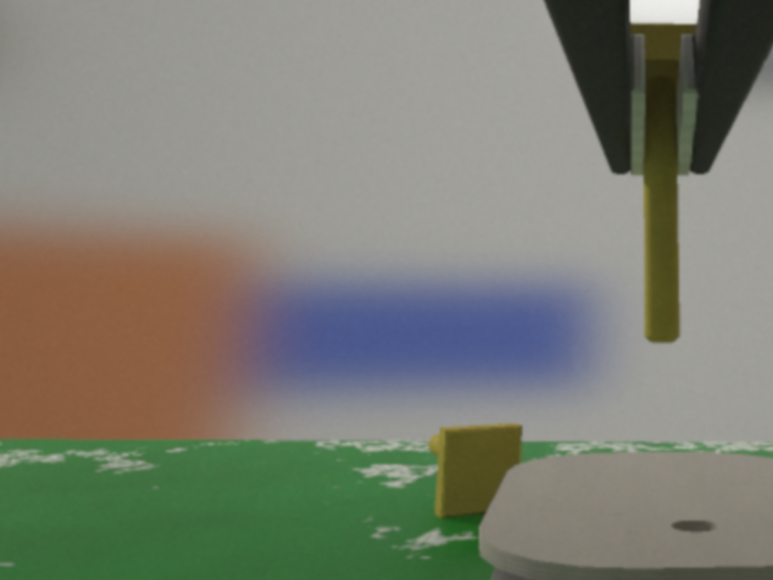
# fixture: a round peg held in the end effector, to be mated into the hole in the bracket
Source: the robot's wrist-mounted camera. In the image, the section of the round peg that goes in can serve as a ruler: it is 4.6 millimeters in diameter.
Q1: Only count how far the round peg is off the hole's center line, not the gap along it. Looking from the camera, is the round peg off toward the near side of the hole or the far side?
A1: Near side
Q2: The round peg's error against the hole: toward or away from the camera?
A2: Toward
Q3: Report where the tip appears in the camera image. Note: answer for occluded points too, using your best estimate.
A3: [662, 342]
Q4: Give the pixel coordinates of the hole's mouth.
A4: [694, 525]
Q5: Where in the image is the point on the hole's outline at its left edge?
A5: [670, 525]
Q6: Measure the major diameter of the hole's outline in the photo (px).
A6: 48 px
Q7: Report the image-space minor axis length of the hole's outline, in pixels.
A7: 12 px
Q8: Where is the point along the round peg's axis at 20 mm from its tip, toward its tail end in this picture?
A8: [660, 186]
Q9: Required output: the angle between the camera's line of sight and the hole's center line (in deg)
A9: 77.2°
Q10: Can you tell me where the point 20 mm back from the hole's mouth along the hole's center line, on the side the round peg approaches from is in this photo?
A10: [691, 356]
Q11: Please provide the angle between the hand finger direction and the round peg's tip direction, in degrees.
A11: 68.8°
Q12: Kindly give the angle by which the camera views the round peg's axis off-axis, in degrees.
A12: 88.4°
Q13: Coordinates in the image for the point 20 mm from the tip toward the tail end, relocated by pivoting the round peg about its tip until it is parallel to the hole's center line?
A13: [660, 186]
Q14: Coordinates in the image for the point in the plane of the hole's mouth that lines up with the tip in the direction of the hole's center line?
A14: [664, 531]
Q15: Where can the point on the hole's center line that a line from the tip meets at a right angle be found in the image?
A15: [691, 341]
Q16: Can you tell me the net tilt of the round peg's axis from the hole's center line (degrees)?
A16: 0.2°
